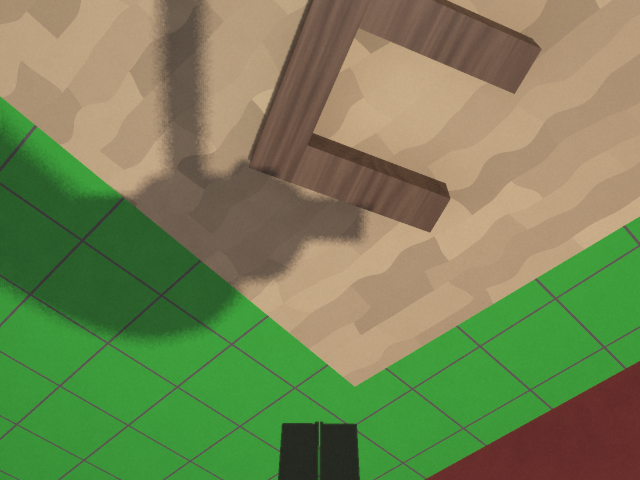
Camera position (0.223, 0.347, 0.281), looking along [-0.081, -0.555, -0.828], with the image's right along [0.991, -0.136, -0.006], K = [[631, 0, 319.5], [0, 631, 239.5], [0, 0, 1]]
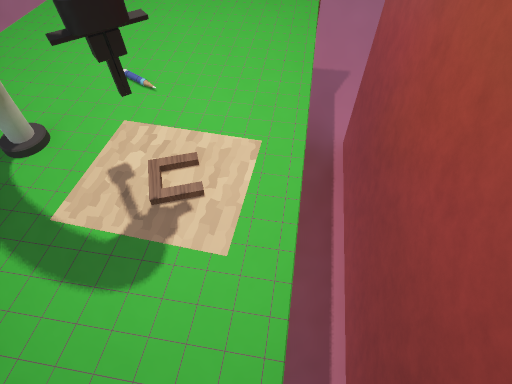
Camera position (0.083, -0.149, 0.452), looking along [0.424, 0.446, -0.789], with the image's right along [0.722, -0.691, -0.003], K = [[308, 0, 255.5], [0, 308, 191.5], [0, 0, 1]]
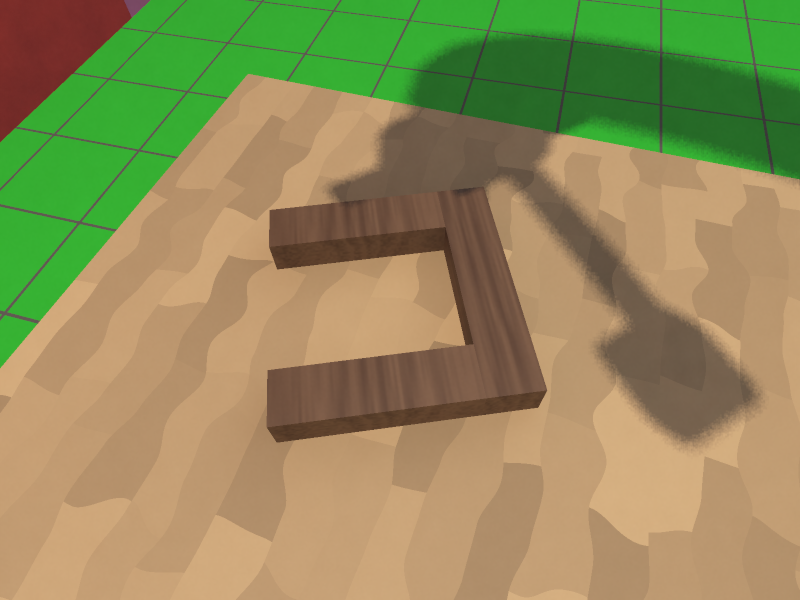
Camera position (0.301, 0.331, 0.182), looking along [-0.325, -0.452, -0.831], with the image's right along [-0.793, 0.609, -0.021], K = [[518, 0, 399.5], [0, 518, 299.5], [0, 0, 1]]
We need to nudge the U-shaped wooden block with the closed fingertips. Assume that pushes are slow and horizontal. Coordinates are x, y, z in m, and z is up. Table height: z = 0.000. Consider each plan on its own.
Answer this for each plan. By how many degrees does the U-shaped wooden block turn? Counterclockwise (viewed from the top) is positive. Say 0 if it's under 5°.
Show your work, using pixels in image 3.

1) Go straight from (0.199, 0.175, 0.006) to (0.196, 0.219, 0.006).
Center of mass: (413, 297)
Path: (379, 184) to (443, 235)
Looking along the push, its line passes 0.033 m left of the center of mass.
Pushing on the left turns it clockwise.
Answer: -13

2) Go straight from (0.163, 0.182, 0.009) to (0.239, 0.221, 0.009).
Center of mass: (413, 297)
Path: (446, 153) to (366, 281)
Looking along the push, its line passes 0.020 m right of the center of mass.
Pushing on the right turns it counterclockwise.
Answer: 23

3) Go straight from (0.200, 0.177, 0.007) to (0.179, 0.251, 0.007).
Center of mass: (413, 297)
Path: (380, 183) to (522, 258)
Looking along the push, its line passes 0.044 m left of the center of mass.
Pushing on the left turns it clockwise.
Answer: -29
